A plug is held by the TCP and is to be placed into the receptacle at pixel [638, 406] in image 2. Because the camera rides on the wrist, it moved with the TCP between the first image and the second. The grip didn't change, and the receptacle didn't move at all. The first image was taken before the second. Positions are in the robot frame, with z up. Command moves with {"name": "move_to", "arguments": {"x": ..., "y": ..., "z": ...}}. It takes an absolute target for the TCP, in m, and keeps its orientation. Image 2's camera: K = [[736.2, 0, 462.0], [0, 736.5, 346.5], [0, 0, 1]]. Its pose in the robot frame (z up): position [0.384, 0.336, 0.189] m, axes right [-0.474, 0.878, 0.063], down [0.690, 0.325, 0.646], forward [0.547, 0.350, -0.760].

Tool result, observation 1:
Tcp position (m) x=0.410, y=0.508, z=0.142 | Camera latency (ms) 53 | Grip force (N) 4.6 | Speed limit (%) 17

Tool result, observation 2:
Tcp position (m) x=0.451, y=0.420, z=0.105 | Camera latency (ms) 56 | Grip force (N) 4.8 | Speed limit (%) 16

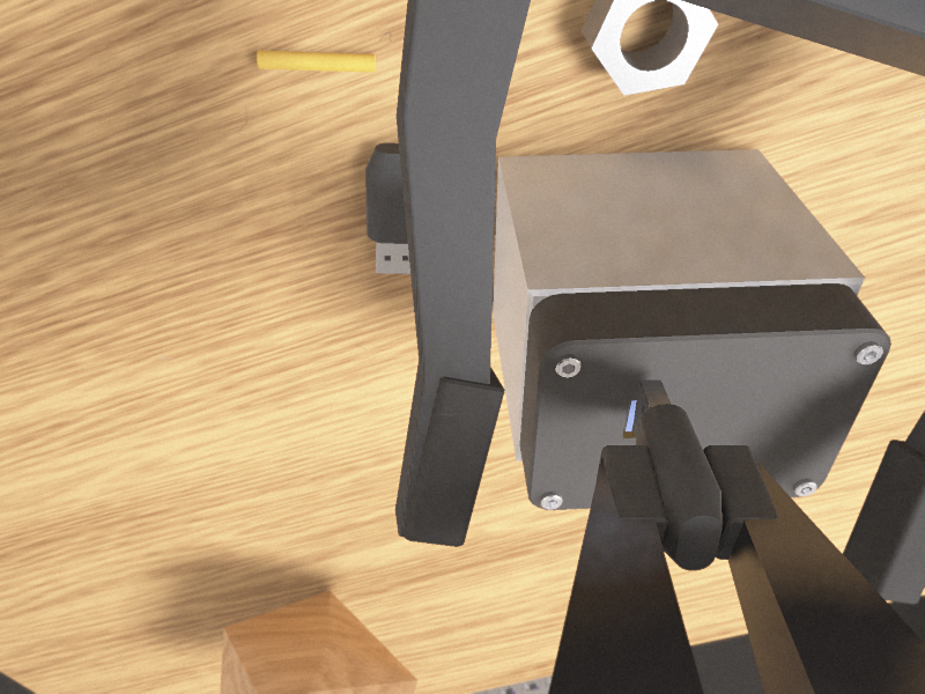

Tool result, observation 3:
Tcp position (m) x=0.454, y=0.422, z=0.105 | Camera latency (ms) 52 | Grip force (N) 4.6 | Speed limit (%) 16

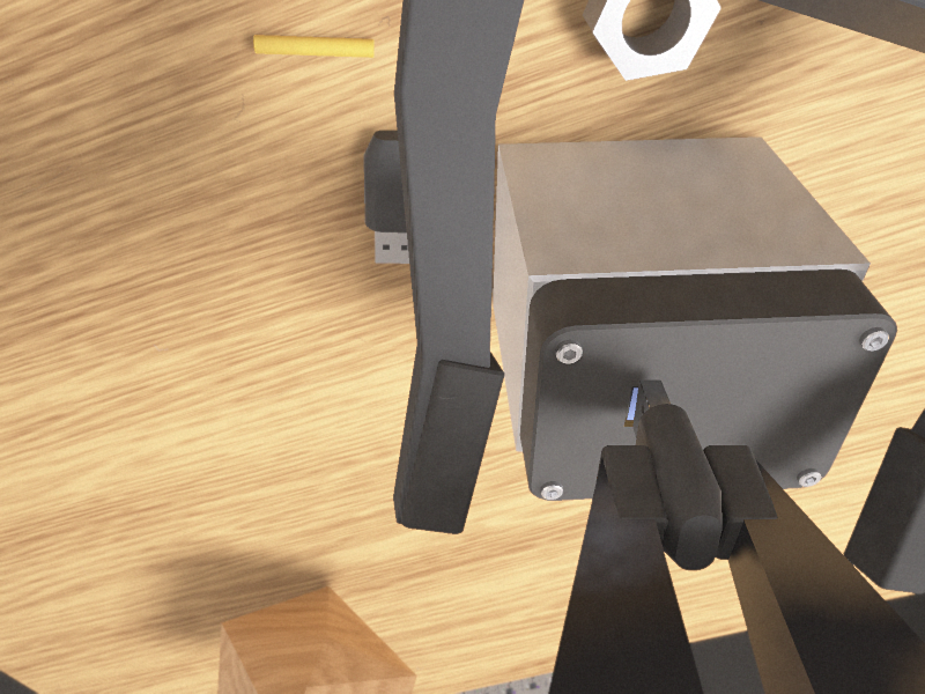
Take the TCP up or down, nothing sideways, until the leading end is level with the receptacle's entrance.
{"name": "move_to", "arguments": {"x": 0.454, "y": 0.422, "z": 0.101}}

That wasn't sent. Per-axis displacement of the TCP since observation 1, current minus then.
x=0.044, y=-0.086, z=-0.037

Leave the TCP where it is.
{"name": "move_to", "arguments": {"x": 0.454, "y": 0.422, "z": 0.105}}
